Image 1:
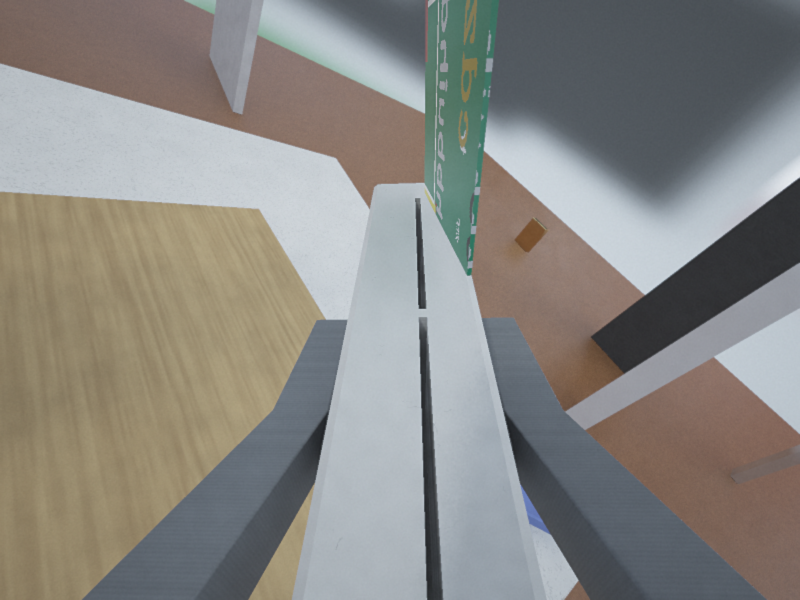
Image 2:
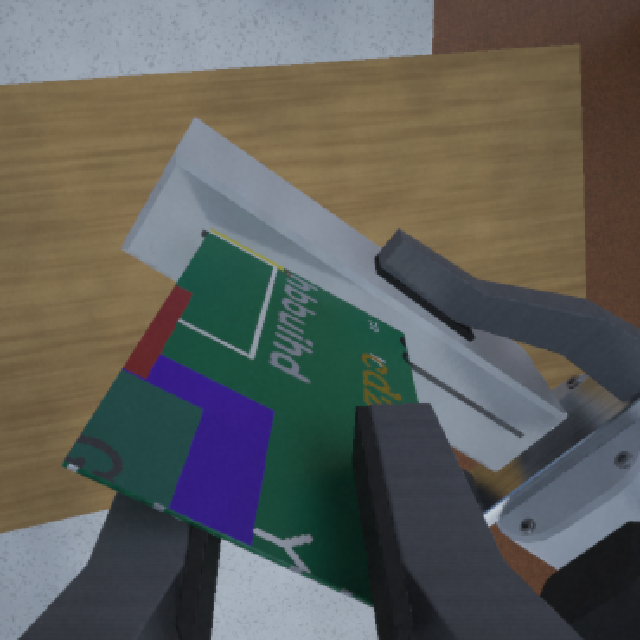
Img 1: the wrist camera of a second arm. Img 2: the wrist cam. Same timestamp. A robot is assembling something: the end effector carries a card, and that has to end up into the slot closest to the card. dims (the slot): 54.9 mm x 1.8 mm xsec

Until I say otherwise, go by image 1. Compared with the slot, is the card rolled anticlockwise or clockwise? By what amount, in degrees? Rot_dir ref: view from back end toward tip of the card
anticlockwise, 7 deg

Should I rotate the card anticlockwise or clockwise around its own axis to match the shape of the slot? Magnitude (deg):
clockwise, 7 deg

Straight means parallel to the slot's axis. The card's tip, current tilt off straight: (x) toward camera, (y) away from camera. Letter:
x

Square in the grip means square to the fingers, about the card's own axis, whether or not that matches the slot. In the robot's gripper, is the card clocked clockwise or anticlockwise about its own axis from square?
clockwise

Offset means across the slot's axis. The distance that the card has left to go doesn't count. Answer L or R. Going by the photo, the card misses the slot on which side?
R

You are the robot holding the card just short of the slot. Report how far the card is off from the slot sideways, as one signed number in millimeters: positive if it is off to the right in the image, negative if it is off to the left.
+5.8 mm

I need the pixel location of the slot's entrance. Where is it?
[419, 240]

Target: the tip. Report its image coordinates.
[441, 224]

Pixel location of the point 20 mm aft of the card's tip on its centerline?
[445, 140]

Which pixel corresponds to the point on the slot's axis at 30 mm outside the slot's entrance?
[419, 118]

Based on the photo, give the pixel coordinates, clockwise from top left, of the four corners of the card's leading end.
[425, 194], [427, 194], [469, 272], [465, 273]

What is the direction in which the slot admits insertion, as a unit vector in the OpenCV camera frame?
[0.04, 0.75, 0.66]

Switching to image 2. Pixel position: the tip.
[309, 283]

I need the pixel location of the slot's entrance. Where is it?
[294, 290]

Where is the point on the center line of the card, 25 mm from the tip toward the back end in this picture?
[304, 329]

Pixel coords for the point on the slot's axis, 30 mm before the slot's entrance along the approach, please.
[296, 354]

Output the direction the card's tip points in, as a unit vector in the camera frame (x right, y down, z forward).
[0.12, -0.52, 0.84]

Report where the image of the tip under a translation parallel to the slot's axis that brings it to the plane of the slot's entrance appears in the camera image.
[308, 274]

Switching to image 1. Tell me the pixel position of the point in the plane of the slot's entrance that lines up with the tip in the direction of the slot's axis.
[441, 241]

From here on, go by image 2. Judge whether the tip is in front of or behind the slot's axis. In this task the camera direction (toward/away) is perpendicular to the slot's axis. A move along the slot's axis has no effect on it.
in front
